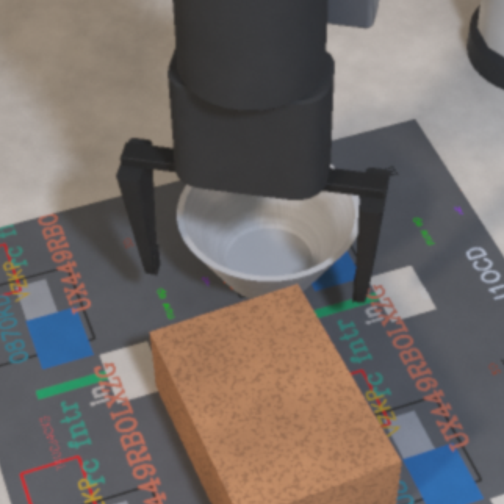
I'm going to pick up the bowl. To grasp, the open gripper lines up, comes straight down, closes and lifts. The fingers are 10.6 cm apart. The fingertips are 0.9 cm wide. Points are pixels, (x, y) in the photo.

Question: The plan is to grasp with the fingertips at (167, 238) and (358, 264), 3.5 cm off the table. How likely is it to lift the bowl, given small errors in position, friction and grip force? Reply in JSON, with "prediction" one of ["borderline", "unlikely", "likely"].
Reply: {"prediction": "likely"}
